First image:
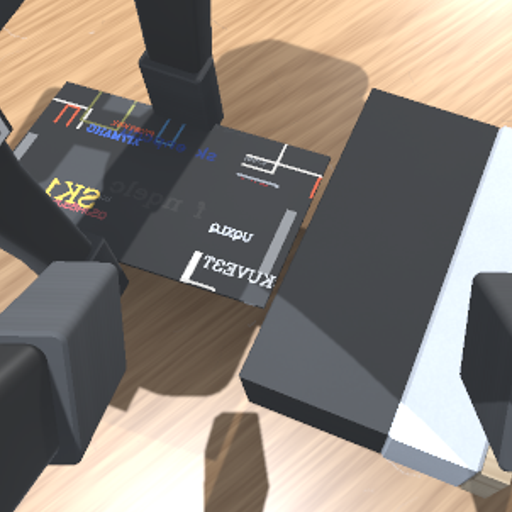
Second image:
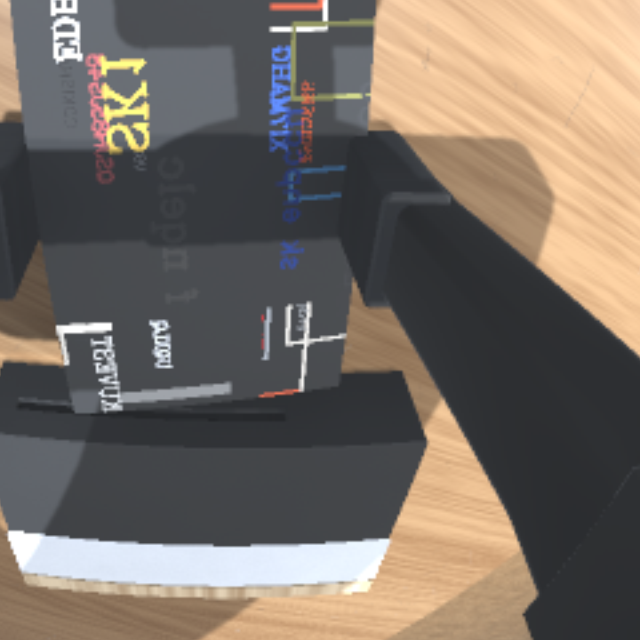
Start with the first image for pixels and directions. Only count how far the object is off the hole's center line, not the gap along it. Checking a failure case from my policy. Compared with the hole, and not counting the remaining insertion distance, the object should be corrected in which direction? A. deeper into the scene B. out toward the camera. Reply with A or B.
B

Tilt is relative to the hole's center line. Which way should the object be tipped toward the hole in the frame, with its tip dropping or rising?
dropping

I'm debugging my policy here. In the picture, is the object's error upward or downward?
Upward

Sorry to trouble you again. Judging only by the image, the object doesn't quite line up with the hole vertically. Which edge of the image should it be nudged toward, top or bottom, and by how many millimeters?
Bottom, 11 mm

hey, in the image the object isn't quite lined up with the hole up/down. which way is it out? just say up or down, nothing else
up
